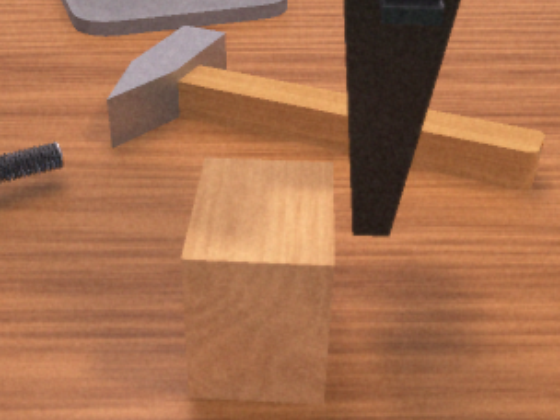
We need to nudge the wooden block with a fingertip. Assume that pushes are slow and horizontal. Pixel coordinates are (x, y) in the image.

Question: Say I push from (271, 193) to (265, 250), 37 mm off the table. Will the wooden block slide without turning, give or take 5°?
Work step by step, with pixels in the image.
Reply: In the image, it goes mostly down.
The center of mass is at (262, 277).
The push's line passes through the center of mass.
Pushing down, through the center of mass, slides it with almost no turn.
Answer: Yes
